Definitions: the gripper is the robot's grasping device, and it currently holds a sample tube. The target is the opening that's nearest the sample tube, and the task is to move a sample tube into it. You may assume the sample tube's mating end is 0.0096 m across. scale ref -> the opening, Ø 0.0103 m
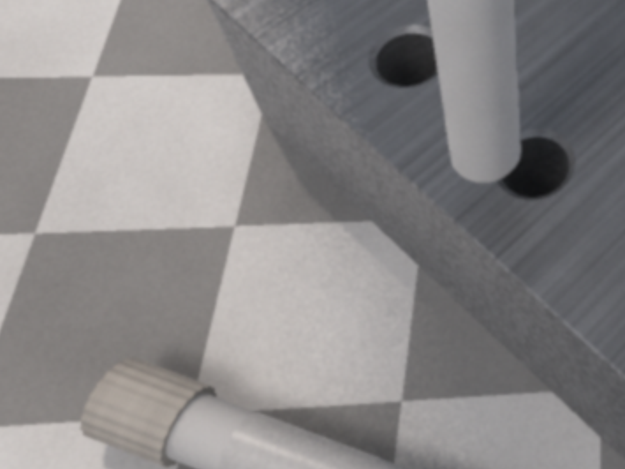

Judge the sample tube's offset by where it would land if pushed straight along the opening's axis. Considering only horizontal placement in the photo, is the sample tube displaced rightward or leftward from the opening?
It's displaced leftward.
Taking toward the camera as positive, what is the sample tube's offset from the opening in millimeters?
2.5 mm
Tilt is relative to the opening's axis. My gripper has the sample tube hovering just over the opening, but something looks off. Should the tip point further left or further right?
Further right.
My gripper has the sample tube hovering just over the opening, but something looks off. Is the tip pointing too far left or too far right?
Too far left.
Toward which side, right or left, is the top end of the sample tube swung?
right
